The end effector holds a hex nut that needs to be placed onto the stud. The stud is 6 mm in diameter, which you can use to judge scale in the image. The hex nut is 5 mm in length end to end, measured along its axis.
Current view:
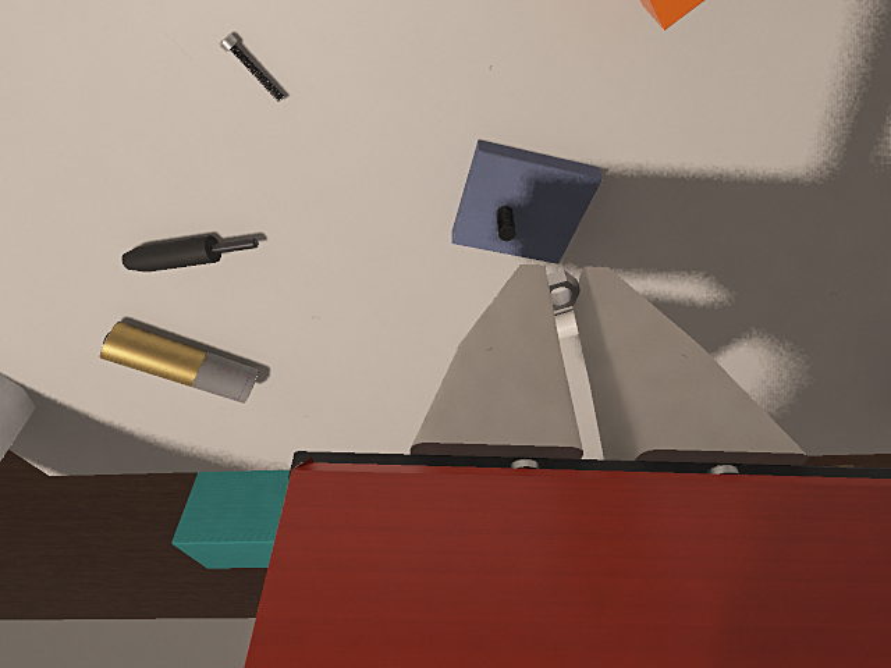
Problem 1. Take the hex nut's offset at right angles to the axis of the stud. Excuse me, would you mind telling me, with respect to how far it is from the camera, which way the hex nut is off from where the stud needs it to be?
Too near the camera
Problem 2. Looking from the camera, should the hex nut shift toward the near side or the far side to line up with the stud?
Far side
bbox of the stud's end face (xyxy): [498, 227, 515, 241]
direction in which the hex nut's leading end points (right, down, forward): [-0.02, -0.71, 0.71]
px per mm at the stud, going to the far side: 2.4
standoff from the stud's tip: 32.7 mm
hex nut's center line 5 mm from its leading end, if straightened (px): (559, 296)
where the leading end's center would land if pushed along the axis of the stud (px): (542, 215)
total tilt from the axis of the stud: 3 deg
